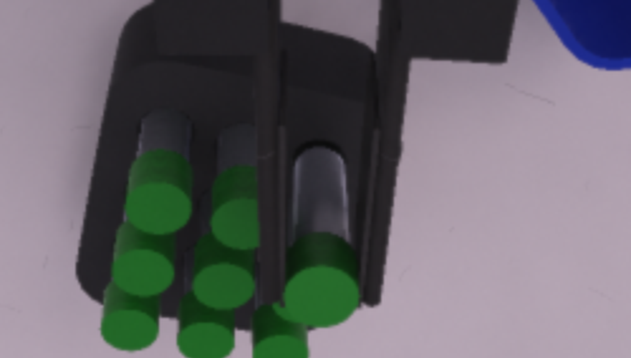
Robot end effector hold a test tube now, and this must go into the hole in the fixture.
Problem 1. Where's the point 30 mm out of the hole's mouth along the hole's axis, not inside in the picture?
(328, 257)
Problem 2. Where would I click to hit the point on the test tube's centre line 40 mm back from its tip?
(321, 279)
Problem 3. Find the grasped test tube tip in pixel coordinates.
(319, 167)
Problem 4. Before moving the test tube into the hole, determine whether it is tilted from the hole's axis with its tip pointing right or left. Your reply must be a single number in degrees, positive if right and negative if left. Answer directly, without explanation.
+3
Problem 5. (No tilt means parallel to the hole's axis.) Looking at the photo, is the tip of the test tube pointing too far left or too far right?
It's pointing too far right.
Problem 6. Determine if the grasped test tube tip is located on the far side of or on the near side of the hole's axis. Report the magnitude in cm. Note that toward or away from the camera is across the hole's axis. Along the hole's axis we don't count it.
near side, 0.35 cm
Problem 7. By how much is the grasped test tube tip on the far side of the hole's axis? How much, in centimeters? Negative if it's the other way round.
-0.35
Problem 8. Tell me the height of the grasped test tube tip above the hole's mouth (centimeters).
0.69 cm
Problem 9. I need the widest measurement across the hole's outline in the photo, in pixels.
51 px
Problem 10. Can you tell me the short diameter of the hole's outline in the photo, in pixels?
41 px
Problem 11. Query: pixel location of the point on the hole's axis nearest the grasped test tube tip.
(320, 182)
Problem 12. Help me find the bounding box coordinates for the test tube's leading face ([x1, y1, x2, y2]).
[297, 147, 342, 187]
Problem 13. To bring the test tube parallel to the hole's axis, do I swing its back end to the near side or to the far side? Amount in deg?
far side, 8 degrees
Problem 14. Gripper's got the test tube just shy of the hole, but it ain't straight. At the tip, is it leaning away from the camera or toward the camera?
Away
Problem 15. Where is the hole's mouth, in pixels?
(317, 162)
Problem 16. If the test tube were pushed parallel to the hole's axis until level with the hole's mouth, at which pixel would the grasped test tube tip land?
(317, 148)
